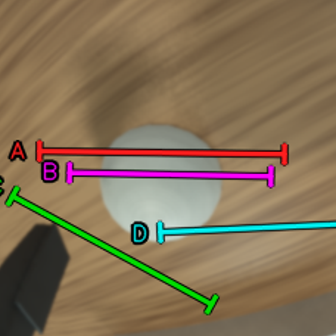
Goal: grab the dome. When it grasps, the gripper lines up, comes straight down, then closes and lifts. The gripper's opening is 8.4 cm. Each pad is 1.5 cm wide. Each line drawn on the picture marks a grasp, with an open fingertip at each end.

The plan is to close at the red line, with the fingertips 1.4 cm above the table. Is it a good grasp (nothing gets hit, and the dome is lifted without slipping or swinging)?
No.
